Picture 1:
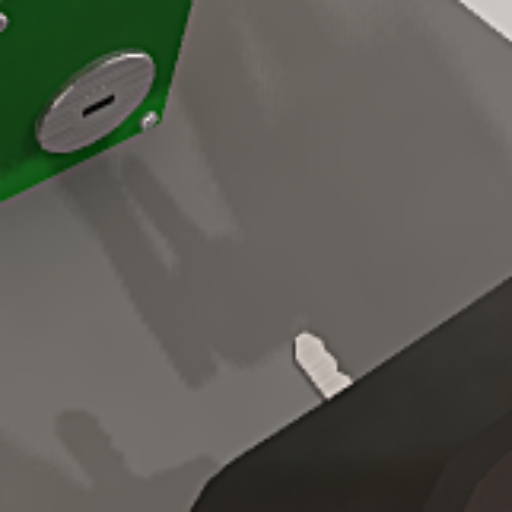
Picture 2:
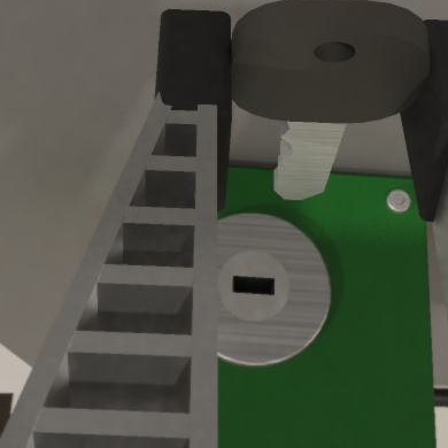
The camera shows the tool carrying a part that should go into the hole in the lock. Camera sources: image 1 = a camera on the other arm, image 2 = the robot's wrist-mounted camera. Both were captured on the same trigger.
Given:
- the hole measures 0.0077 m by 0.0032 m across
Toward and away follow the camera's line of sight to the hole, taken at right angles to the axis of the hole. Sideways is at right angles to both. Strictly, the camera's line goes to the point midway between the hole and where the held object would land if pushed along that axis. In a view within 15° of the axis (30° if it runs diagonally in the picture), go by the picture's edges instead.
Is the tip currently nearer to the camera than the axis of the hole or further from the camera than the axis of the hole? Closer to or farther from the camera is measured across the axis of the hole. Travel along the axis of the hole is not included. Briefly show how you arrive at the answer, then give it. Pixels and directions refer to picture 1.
Picture 1: tip at [299, 337], hole at [98, 105]
Picture 2: tip at [292, 190], hole at [253, 285]
Let g be the gap along the axis, d the offset away from picture 1's camera, and s the offset to the right in picture 1
s ≈ 2.7 mm
In picture 1 it looks 56.5 mm out along the axis: 0.91 g + 0.42 d = 56.5
In picture 2 it looks 1.7 mm across the axis (right is positive): -0.64 d - 0.77 s = 1.7
Solving: g = 64.8 mm, d = -5.9 mm
=> Nearer
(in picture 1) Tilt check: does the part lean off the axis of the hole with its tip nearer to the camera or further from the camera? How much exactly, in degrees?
1 deg nearer
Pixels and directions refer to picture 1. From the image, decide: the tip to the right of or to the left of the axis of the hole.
Right
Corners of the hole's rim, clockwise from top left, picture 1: [83, 108], [115, 93], [113, 102], [82, 117]
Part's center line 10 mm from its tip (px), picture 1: [331, 379]
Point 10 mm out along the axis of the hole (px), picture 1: [126, 141]
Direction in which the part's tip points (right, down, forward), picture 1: [-0.53, -0.72, 0.45]
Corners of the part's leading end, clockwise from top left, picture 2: [283, 180], [300, 181], [300, 200], [284, 199]
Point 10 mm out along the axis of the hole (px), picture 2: [257, 269]
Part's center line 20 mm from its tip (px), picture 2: [310, 122]
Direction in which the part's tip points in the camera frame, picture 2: [-0.02, 0.50, 0.86]
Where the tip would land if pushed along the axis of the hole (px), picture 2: [253, 320]
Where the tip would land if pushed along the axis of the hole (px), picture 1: [101, 87]
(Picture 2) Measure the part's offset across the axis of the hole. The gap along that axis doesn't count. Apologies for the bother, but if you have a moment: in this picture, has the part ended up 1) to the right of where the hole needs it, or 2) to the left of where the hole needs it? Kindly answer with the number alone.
1
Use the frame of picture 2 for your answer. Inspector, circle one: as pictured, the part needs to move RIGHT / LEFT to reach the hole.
Left
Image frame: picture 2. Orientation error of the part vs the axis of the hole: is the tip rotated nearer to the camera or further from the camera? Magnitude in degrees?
1 deg nearer
